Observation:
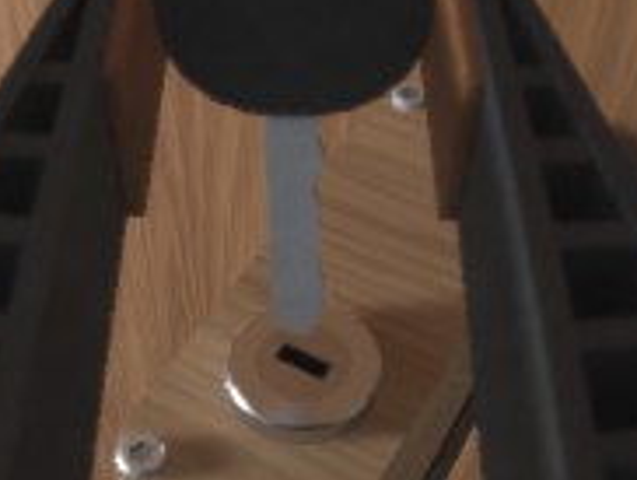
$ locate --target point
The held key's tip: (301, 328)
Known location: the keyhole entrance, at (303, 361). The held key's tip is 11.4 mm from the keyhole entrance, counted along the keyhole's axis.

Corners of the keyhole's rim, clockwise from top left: (284, 342), (333, 364), (322, 381), (273, 357)
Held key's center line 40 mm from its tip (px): (295, 49)
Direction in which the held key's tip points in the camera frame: [0.06, 0.84, 0.54]
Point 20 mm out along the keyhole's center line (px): (305, 268)
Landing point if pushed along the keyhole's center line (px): (301, 378)
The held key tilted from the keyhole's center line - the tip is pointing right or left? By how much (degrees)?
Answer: Right, 1 degree
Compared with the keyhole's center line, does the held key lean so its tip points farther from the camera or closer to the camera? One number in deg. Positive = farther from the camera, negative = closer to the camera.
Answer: -6
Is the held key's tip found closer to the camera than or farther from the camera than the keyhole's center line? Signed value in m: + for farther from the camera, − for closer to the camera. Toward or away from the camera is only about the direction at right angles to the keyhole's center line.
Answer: -0.003
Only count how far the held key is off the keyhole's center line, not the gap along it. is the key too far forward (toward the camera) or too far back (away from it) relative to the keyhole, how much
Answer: too far forward, 3 mm
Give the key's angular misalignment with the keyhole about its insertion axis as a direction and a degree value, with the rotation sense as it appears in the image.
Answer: anticlockwise 29 deg
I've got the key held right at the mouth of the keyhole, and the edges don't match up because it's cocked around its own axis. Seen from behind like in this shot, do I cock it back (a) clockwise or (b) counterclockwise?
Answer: a
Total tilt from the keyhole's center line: 7 degrees
